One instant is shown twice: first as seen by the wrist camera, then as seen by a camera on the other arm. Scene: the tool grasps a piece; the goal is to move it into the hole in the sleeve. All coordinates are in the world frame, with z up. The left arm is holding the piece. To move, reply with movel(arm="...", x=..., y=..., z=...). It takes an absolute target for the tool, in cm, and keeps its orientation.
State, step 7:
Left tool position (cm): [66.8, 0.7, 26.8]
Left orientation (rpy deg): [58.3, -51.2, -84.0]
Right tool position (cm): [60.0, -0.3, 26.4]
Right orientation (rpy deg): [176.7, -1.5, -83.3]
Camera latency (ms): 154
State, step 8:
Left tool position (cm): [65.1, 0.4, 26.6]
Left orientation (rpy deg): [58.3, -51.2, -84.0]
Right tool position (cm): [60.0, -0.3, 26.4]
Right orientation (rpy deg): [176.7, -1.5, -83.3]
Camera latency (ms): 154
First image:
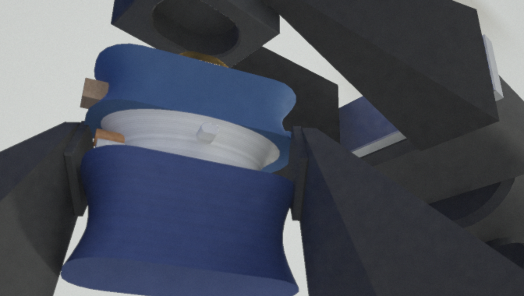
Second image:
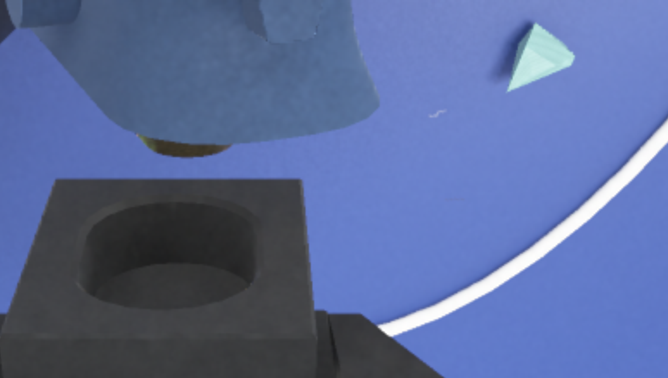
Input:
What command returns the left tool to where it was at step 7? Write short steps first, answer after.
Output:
Now at [65.1, 0.4, 26.6]
Move by [1.7, 0.3, 0.2]
x: 65.1 + 1.7 = 66.8
y: 0.4 + 0.3 = 0.7
z: 26.6 + 0.2 = 26.8
Answer: movel(arm="left", x=66.8, y=0.7, z=26.8)

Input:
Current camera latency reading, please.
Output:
154 ms
